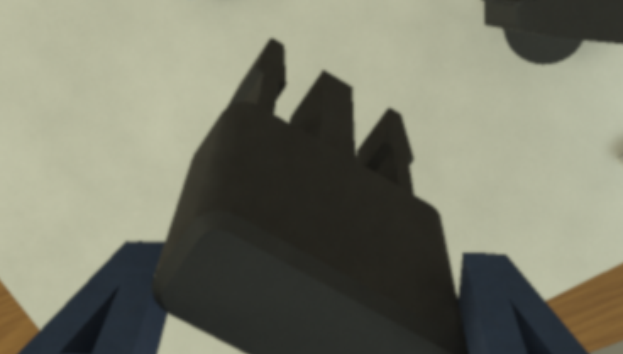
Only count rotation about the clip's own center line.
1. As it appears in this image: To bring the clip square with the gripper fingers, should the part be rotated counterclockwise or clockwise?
Counterclockwise

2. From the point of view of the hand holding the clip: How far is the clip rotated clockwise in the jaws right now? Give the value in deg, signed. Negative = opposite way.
31

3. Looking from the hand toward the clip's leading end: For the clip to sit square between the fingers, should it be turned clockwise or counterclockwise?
Counterclockwise
